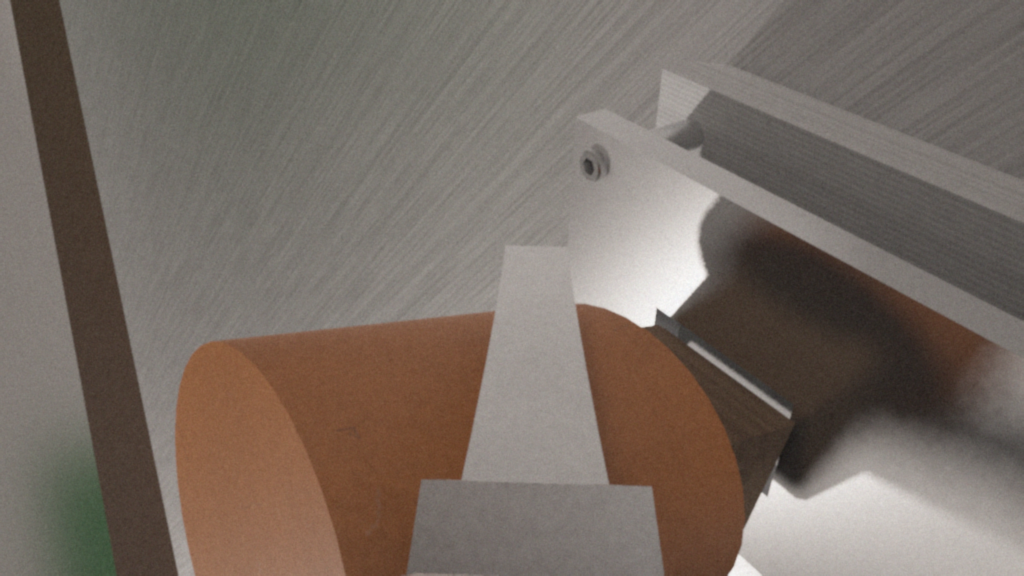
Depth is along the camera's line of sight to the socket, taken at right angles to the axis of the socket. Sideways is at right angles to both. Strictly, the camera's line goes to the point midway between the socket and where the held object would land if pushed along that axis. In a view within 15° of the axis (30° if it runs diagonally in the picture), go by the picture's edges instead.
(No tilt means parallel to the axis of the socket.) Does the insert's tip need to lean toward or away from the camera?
It needs to lean toward the camera.
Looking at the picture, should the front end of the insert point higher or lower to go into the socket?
higher
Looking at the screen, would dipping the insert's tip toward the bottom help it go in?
No
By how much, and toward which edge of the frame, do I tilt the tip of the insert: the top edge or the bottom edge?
9.2° toward the top edge
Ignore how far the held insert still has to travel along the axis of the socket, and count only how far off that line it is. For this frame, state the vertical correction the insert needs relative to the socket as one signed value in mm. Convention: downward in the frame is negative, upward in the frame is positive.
+2.2 mm
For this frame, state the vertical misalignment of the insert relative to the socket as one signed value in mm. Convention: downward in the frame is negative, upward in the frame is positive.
-2.2 mm
